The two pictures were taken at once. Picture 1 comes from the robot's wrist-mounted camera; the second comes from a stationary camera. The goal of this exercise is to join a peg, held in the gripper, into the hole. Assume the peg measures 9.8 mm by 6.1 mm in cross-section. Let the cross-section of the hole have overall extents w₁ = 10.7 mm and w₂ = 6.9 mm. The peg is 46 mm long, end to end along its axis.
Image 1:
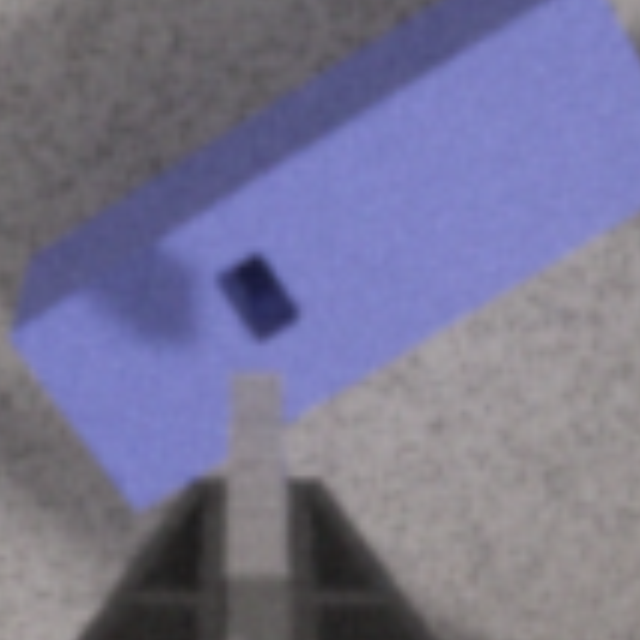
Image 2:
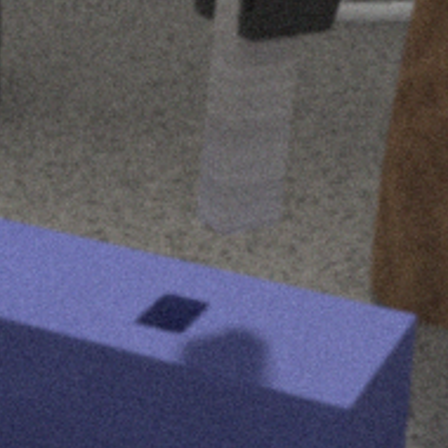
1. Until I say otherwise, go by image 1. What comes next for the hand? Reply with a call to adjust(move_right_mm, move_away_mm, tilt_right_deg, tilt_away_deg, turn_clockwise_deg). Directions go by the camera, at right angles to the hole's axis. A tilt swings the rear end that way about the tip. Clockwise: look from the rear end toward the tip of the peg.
adjust(2.1, -9.1, 3, 0, -32)
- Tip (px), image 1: (256, 407)
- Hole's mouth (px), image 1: (258, 298)
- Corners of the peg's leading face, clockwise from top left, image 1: (230, 368), (282, 369), (282, 445), (230, 445)
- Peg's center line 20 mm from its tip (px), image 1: (256, 487)
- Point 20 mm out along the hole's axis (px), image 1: (268, 360)
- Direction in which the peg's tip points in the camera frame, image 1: [0.00, -0.37, 0.93]
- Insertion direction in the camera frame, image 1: [-0.05, -0.36, 0.93]
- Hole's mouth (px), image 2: (172, 313)
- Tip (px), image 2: (238, 221)
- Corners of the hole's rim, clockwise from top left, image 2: (132, 322), (165, 292), (212, 303), (180, 335)
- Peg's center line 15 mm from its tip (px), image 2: (248, 117)
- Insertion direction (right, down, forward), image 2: [-0.03, 0.97, 0.24]
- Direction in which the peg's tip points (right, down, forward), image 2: [-0.06, 0.96, 0.28]
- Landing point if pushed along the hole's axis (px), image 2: (233, 301)
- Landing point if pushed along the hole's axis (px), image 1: (251, 369)
